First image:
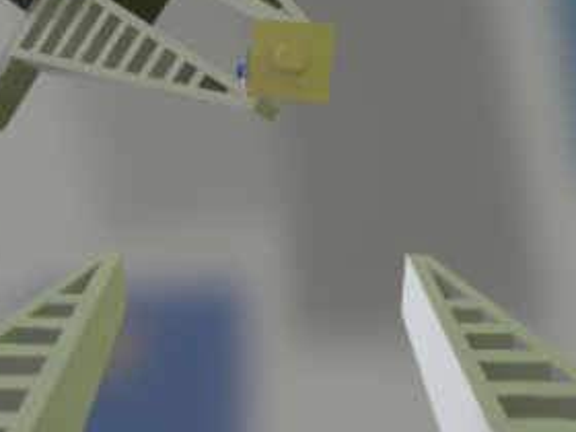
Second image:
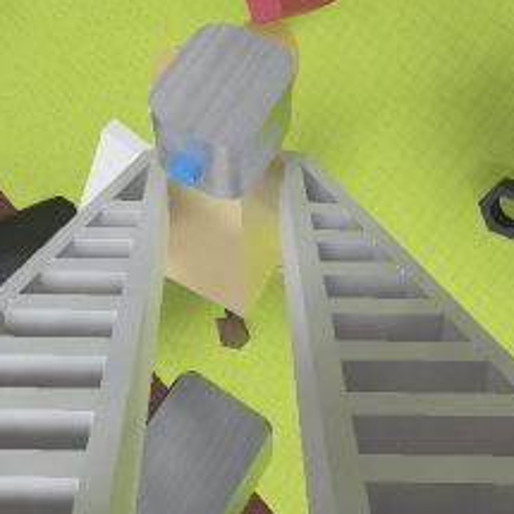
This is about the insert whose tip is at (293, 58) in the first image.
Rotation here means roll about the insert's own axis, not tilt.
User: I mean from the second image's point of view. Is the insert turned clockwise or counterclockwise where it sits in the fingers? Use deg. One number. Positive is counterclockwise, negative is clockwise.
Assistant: -29
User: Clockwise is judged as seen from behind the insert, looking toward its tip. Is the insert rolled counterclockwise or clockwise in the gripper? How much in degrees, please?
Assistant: Clockwise, 29°
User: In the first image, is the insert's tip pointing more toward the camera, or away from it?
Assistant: Toward
